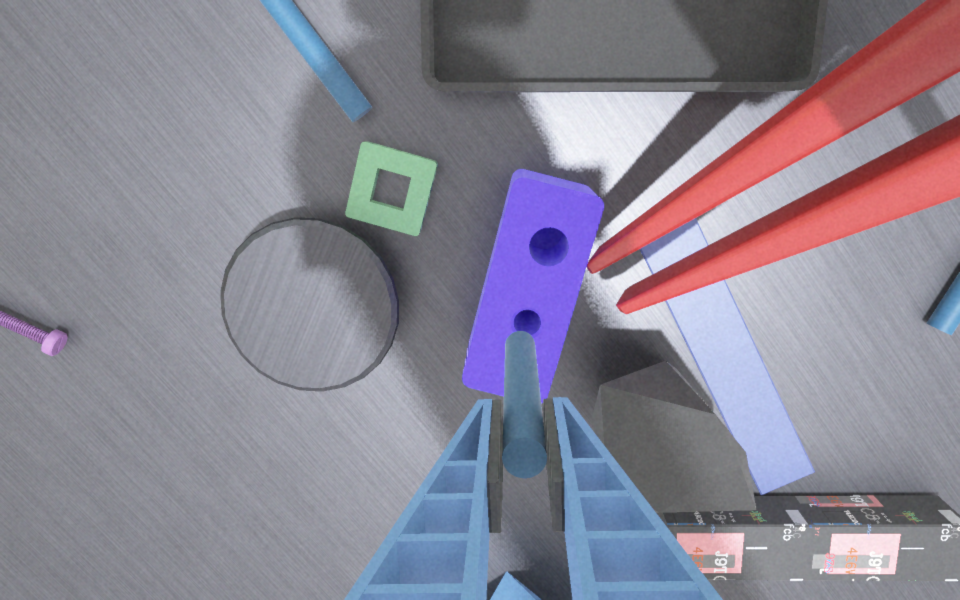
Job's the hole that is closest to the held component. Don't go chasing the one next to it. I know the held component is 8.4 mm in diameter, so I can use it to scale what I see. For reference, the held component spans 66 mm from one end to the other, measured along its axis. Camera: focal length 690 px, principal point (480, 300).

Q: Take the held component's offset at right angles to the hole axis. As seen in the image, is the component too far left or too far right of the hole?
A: Too far left

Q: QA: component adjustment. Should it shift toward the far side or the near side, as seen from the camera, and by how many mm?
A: Far side, 1.2 mm

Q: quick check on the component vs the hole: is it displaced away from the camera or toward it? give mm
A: toward the camera, 1.2 mm

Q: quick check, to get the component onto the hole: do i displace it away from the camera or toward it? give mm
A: away from the camera, 1.2 mm
